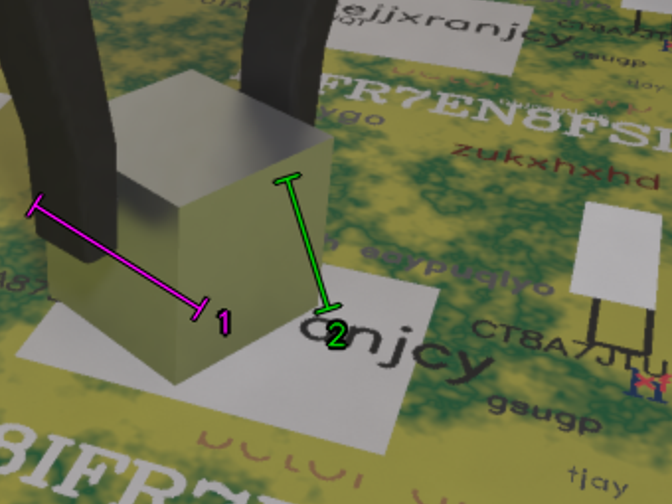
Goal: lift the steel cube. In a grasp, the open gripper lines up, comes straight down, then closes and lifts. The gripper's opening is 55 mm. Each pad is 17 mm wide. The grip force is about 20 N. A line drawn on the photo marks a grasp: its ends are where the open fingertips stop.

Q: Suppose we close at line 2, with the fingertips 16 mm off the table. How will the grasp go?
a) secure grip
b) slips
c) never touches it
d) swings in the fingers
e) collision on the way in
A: b
